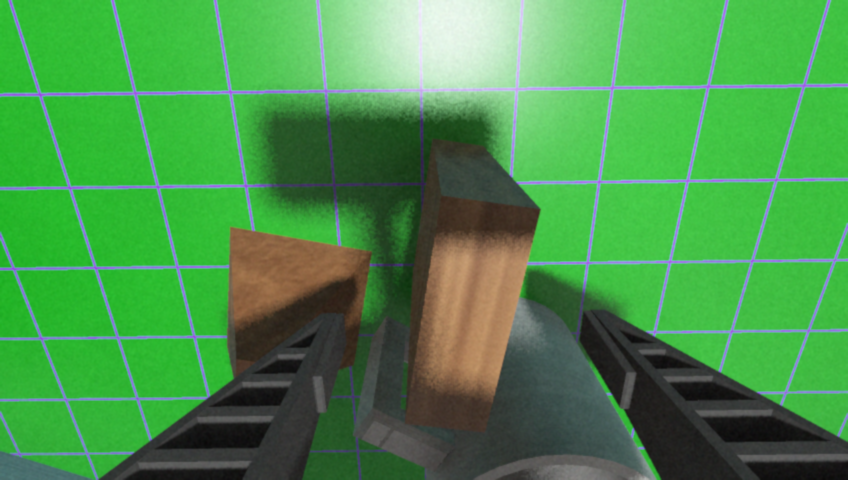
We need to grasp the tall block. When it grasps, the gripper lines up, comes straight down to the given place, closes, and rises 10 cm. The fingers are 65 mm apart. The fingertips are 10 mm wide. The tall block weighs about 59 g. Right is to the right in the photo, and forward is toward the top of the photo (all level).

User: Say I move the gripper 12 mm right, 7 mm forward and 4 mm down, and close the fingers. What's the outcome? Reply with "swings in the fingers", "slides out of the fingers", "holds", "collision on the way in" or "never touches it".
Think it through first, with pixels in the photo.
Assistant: Open fingertips: [387, 300] and [620, 297]
Their height above the table: 61 mm
Way in: clear.
The fingers overlap it by 24 mm from their tips.
Width at the pads: 25 mm
Once gripped, the pads press on it head-on.
Weight: about 59 g
Center of mass: [452, 253], 6 mm horizontally from the middle of where it's gripped
The pads can hold that.
Answer: holds

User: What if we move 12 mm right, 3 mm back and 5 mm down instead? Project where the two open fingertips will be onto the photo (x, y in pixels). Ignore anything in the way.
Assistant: [391, 327] and [615, 324]
